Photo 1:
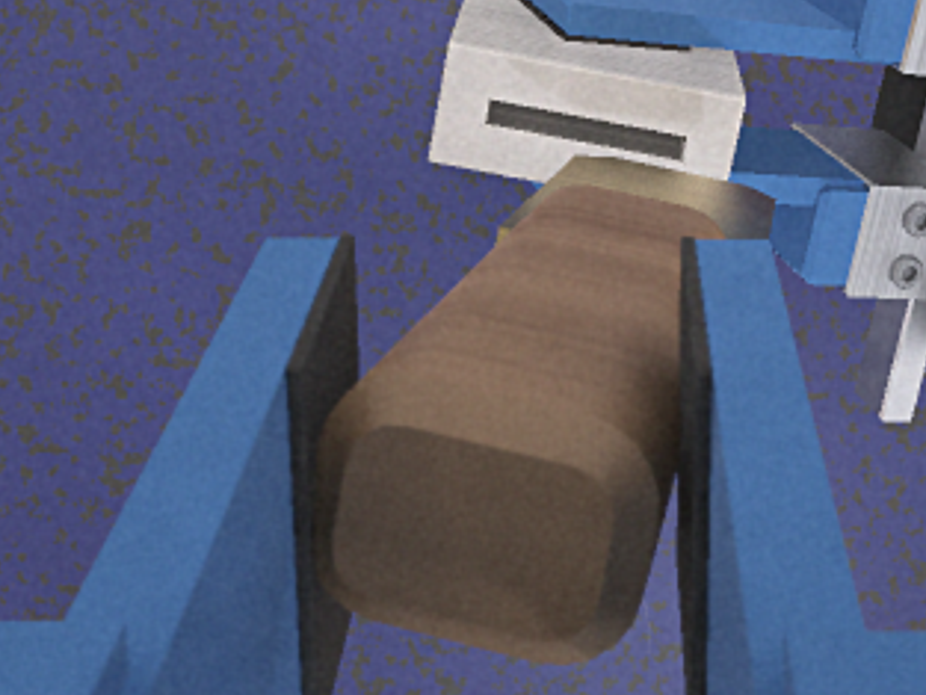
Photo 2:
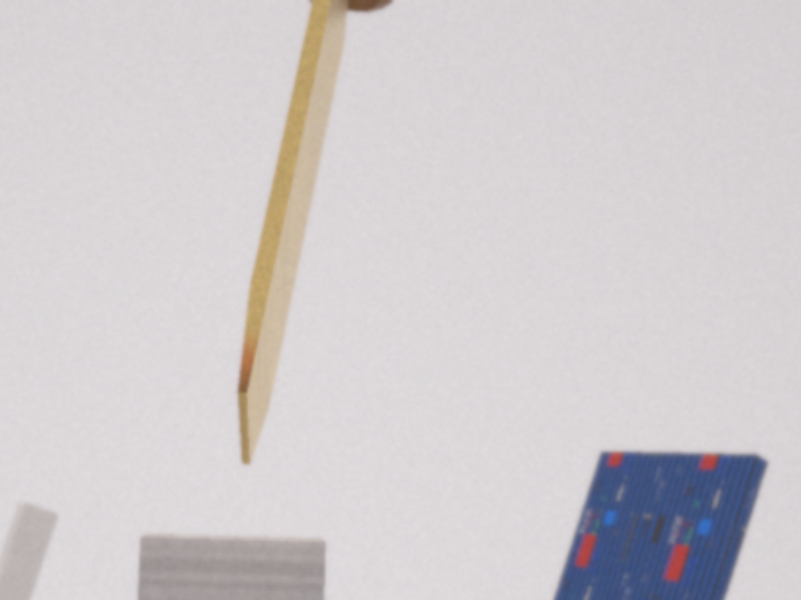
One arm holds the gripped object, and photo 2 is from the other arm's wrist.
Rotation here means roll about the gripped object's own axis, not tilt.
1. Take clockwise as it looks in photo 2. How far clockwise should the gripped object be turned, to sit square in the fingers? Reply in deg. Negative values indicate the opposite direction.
+11
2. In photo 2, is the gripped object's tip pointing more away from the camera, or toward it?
toward
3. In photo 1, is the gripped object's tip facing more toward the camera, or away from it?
away
